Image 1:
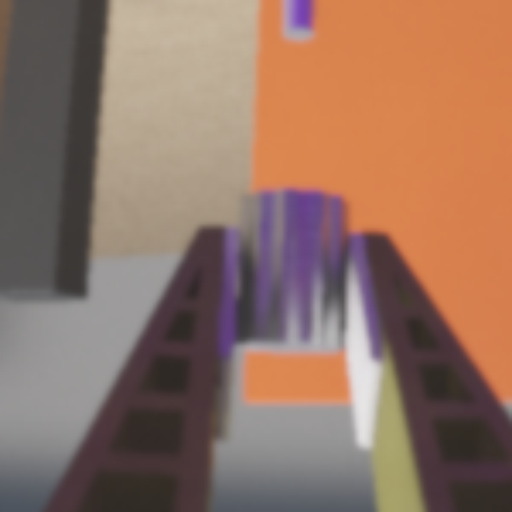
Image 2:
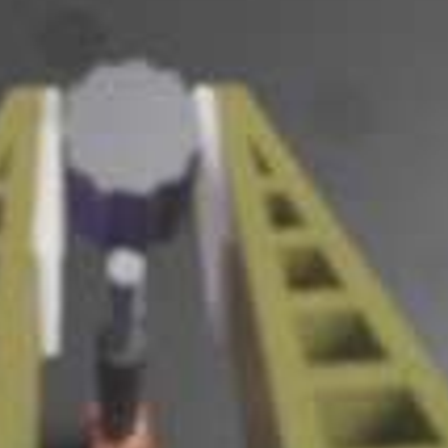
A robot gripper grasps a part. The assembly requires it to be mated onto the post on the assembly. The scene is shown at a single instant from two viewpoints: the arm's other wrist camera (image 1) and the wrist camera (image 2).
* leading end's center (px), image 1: (294, 201)
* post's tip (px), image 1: (298, 34)
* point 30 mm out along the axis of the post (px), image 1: (293, 217)
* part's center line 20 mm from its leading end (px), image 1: (290, 330)
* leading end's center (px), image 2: (127, 195)
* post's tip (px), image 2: (125, 266)
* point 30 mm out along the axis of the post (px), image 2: (128, 195)
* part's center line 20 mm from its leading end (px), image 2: (130, 135)
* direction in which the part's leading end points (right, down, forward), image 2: [0.02, 0.53, 0.85]
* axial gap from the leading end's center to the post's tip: 27.2 mm
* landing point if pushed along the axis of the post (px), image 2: (125, 259)
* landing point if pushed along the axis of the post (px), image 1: (298, 37)
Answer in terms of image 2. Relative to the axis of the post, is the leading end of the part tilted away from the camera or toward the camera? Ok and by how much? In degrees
0°
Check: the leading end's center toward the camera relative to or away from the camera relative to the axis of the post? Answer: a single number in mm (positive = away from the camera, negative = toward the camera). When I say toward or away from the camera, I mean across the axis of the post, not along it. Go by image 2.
+1.2
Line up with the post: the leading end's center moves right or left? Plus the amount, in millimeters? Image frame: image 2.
right, 0.1 mm
